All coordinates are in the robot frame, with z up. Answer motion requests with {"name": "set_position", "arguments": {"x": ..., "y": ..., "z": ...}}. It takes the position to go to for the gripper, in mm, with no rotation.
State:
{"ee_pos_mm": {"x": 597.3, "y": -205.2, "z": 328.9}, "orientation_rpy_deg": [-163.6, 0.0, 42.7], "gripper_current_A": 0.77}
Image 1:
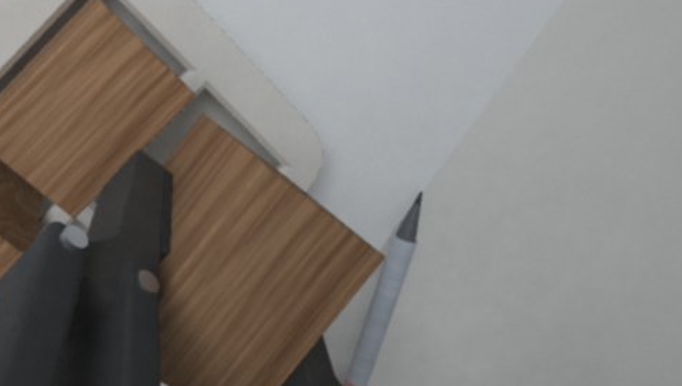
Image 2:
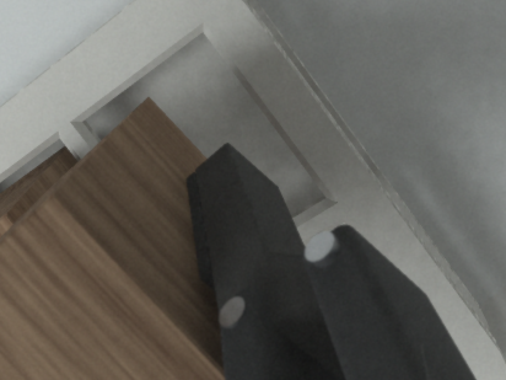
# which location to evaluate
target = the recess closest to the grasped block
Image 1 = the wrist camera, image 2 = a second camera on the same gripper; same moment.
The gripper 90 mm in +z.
{"name": "set_position", "arguments": {"x": 597.3, "y": -205.2, "z": 418.9}}
